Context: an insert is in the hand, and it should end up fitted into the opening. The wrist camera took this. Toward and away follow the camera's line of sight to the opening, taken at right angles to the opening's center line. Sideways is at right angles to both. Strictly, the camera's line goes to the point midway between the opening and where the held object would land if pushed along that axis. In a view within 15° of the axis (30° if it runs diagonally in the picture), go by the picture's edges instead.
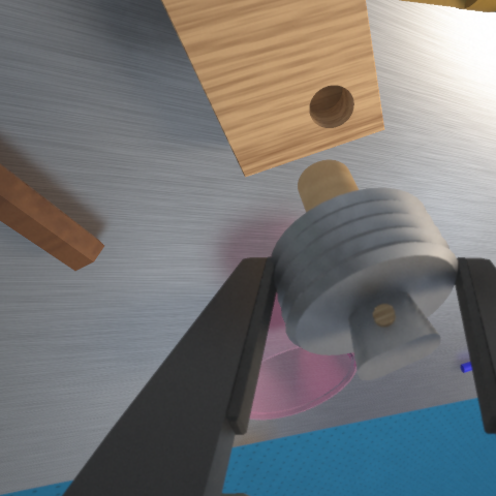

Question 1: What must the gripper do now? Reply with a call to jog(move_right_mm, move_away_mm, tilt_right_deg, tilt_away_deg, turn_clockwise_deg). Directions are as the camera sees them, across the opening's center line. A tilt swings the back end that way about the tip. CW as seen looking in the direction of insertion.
jog(11.4, -0.5, 2, -7, 0)
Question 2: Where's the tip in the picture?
(323, 180)
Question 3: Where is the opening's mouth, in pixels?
(332, 107)
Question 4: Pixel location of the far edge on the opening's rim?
(340, 125)
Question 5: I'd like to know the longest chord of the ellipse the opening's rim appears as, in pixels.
47
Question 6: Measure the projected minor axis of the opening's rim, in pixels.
41
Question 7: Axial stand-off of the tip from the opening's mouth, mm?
27 mm
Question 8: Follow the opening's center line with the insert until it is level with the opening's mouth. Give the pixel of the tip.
(299, 127)
